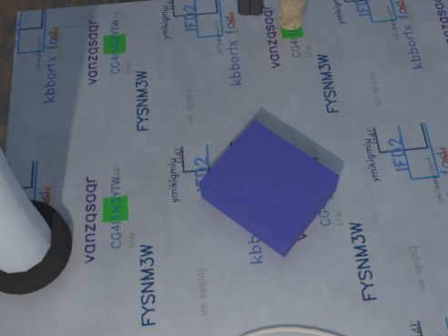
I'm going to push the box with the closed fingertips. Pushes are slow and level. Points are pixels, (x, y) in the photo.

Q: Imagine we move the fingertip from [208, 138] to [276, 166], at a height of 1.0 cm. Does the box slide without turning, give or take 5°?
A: No
